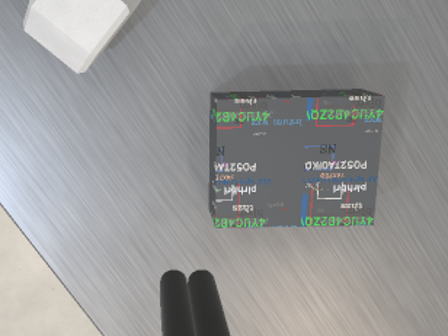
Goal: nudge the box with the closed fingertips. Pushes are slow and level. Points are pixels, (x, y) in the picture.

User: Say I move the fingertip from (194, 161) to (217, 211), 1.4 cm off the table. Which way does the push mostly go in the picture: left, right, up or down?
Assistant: down

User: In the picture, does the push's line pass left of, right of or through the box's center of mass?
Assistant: Left of it

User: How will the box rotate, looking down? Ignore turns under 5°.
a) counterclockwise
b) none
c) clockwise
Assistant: a
